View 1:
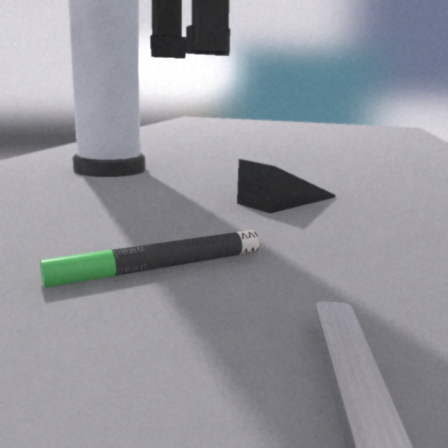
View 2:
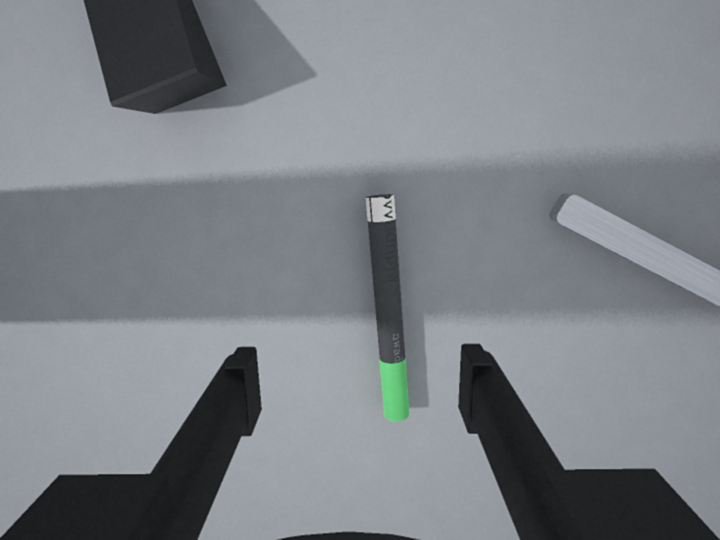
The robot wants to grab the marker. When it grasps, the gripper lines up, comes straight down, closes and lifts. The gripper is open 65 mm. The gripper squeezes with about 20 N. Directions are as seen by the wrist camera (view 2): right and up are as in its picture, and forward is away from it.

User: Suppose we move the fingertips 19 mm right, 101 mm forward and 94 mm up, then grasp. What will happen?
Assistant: The fingers miss it, and close on air.
